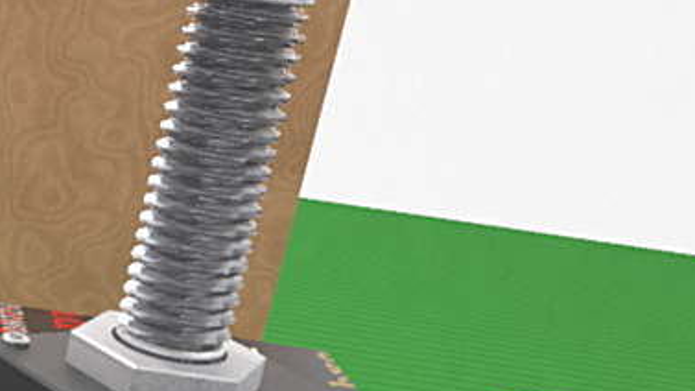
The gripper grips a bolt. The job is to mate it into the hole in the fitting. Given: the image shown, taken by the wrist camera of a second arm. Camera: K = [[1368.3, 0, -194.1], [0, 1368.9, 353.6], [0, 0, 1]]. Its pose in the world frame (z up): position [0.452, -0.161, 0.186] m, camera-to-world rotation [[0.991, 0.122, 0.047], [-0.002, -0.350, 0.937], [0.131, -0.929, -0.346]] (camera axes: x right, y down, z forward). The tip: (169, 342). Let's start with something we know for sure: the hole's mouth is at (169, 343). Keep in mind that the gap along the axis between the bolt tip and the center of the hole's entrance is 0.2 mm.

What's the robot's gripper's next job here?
It's lined up and straight, so push it straight in.
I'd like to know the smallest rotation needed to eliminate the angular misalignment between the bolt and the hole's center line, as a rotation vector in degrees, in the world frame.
[0, 0, 0]
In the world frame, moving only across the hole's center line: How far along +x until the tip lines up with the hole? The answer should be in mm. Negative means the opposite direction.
0
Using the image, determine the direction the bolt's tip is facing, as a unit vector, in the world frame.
[0.00, 0.00, -1.00]
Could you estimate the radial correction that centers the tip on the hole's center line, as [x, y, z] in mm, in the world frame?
[0.0, 0.0, 0.0]
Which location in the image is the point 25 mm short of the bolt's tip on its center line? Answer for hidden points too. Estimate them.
(202, 206)
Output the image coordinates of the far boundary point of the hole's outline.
(172, 327)
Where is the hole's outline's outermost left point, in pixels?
(111, 330)
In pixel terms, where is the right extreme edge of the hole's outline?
(228, 356)
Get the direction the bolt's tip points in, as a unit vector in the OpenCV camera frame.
[-0.13, 0.93, 0.35]
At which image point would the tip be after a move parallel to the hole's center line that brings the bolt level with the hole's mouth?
(169, 343)
